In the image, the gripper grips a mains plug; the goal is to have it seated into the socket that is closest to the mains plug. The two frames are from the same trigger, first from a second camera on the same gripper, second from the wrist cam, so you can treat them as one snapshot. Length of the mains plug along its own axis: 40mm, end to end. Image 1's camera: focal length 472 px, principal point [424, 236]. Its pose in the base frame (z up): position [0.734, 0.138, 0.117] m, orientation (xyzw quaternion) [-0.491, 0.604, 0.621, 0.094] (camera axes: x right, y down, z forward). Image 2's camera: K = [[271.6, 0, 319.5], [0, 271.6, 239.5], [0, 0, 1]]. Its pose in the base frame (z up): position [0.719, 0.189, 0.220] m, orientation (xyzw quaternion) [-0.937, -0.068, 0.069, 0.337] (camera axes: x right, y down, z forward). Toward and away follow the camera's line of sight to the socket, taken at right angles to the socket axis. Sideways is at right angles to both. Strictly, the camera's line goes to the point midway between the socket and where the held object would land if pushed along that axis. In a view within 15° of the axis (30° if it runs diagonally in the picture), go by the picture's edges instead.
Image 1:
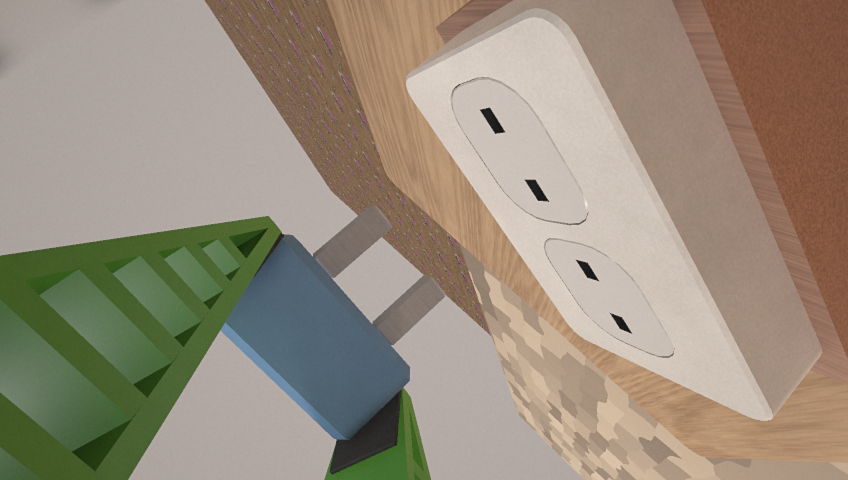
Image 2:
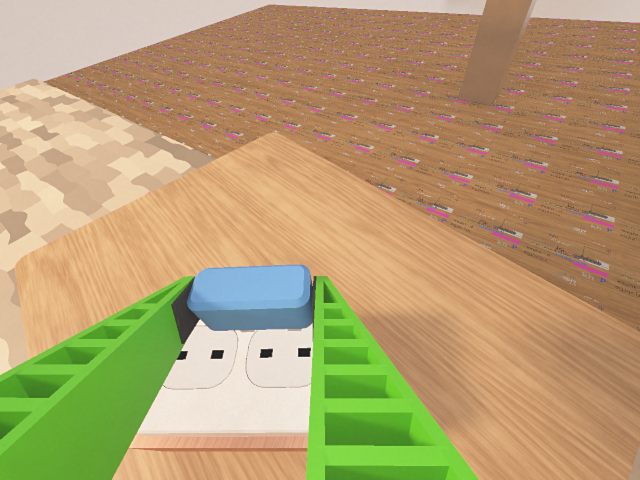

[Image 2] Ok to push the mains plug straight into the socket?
Yes. It's lined up and straight, so push it straight in.
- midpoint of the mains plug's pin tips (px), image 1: [410, 250]
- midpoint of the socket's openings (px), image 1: [515, 156]
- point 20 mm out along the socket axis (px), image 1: [459, 207]
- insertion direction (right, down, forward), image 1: [0.72, -0.66, 0.21]
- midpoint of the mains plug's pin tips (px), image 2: [271, 327]
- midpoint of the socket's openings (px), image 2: [285, 352]
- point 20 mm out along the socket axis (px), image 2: [278, 340]
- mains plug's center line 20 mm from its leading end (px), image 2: [261, 308]
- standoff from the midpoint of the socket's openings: 36.2 mm
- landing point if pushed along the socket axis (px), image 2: [285, 352]
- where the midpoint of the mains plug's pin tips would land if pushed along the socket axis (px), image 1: [514, 156]
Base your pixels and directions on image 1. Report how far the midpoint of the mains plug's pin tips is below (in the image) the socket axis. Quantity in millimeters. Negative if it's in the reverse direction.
-0.3
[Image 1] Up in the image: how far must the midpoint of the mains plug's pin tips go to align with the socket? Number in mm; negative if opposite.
-0.3
